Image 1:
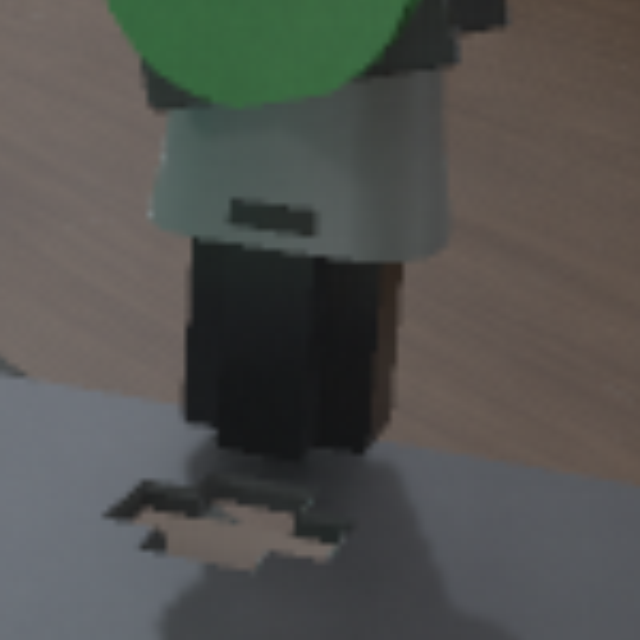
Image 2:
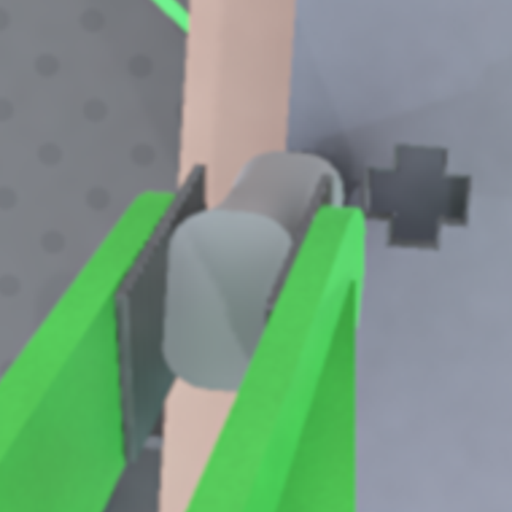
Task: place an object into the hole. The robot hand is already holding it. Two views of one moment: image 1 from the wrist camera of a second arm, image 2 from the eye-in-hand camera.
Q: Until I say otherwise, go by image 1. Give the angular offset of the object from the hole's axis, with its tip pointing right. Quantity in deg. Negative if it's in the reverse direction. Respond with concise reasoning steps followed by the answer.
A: Tip at (286, 426)
20 mm back along its center line: (304, 150)
If it were straight, that would be at (304, 150)
The difference has a component of 0.0 px left
At about 14.67 px/mm, that's 0.0 / 14.67 = 0.0 mm
Its rear end leans asin(0.0 / 20) = 0° that way
Answer: 0

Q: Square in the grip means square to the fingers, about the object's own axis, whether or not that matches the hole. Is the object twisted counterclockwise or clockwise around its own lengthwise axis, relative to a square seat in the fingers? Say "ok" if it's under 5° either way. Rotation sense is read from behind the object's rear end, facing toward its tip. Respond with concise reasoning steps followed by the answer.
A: Across its tip, its midline runs from (200, 411) to (374, 441)
Square in the fingers, that would run from (200, 411) to (374, 441)
So it's rolled about 0°
Answer: ok

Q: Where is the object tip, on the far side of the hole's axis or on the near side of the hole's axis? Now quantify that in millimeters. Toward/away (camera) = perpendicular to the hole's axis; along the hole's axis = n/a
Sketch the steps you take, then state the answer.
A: Image 1: tip at (286, 426), hole at (231, 518)
Image 2: tip at (311, 197), hole at (416, 197)
Let g be the gap along the axis, d the offset away from image 1's camera, and s the offset to the right in image 1
s ≈ 3.3 mm
In image 1 it looks 6.7 mm out along the axis: 0.93 g + 0.38 d = 6.7
In image 2 it looks -13.2 mm across the axis (right is positive): -0.8 d - 0.6 s = -13.2
Solving: g = 1.5 mm, d = 14.0 mm
Answer: far side, 14.0 mm
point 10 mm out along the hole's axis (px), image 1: (240, 372)
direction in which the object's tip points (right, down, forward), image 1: [-0.04, 0.97, 0.23]
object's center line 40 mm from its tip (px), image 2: (232, 298)
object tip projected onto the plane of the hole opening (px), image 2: (313, 194)
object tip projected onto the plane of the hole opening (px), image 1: (284, 446)
